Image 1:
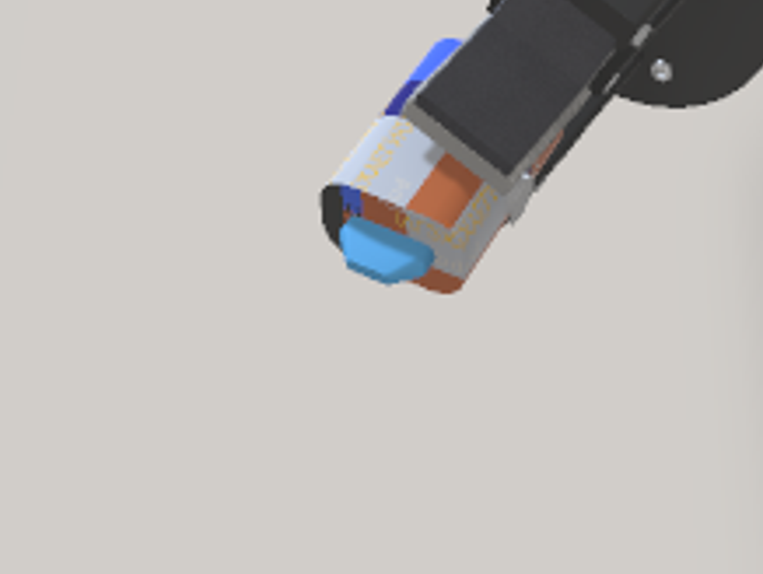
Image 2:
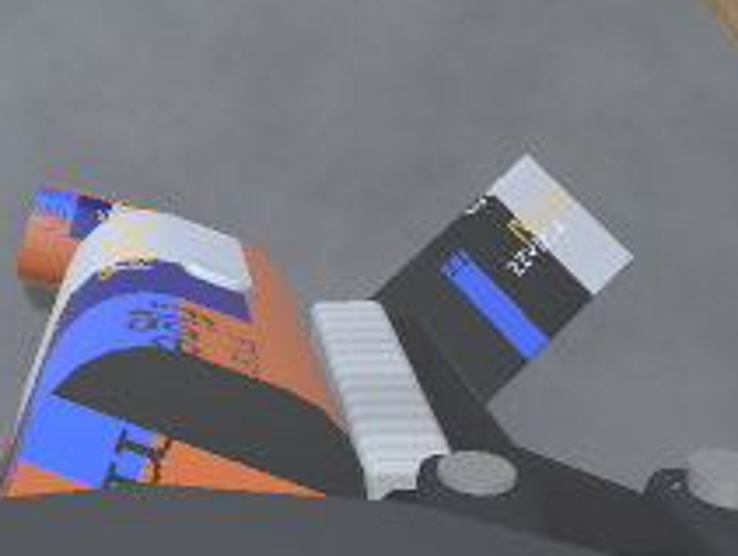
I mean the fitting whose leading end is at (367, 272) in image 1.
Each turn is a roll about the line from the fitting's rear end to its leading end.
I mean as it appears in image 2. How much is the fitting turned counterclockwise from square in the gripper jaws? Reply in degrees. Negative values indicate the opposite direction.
-20.1
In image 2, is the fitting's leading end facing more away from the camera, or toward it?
Away
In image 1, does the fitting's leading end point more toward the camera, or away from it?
Toward
